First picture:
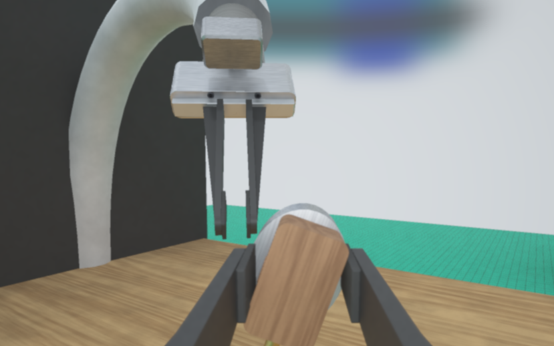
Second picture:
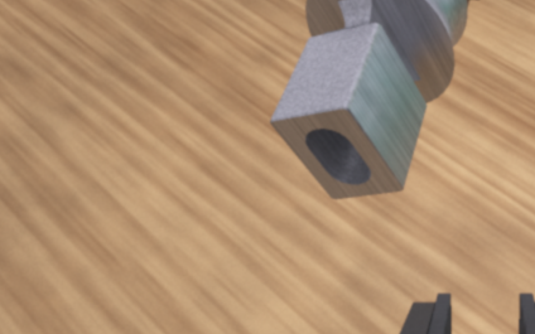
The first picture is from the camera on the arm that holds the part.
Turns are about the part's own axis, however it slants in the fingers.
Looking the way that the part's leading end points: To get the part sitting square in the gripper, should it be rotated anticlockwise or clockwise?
Anticlockwise
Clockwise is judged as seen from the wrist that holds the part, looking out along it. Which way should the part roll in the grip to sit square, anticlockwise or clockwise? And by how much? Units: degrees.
20 degrees anticlockwise
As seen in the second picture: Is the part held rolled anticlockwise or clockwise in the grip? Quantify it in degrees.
20 degrees anticlockwise
